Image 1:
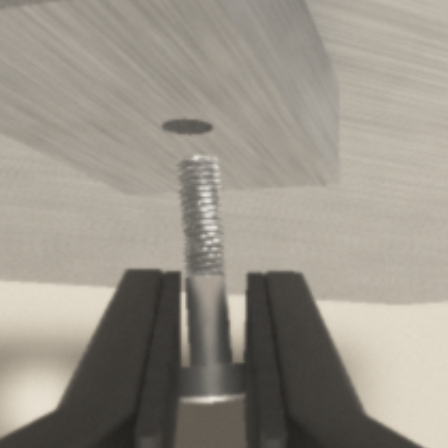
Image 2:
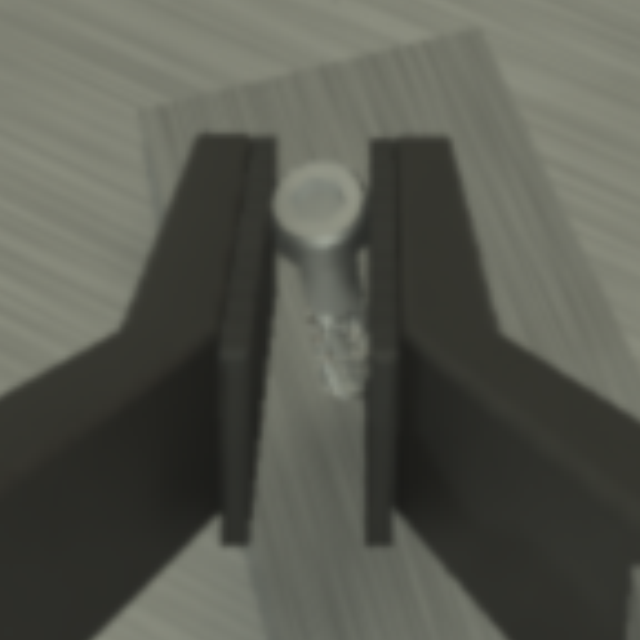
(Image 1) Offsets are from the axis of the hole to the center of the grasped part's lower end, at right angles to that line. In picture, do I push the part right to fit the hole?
No
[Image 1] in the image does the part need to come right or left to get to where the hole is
left
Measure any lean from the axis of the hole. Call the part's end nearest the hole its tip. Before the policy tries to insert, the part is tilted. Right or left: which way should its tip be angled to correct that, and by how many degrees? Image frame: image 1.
Right, 5 degrees
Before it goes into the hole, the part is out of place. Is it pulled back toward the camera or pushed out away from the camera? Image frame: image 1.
Pulled back
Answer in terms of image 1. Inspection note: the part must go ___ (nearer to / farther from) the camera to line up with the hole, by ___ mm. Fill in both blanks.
Farther from, 3.5 mm
